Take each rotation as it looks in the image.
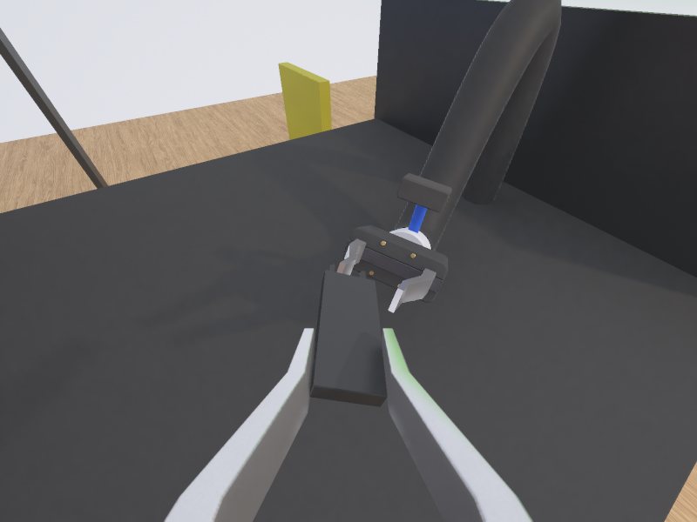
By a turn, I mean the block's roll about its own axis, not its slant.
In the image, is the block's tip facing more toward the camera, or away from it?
Away
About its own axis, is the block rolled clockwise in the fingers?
Yes
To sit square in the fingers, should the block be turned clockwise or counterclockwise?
Counterclockwise
